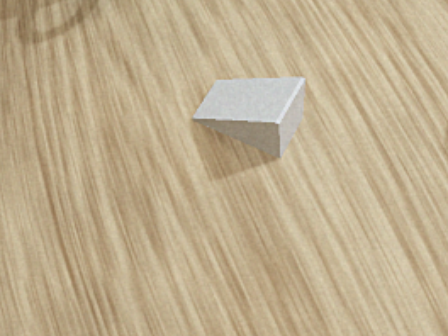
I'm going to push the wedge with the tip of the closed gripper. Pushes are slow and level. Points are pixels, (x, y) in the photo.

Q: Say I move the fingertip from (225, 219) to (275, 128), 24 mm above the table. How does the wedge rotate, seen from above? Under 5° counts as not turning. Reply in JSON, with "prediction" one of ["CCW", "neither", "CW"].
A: {"prediction": "CCW"}
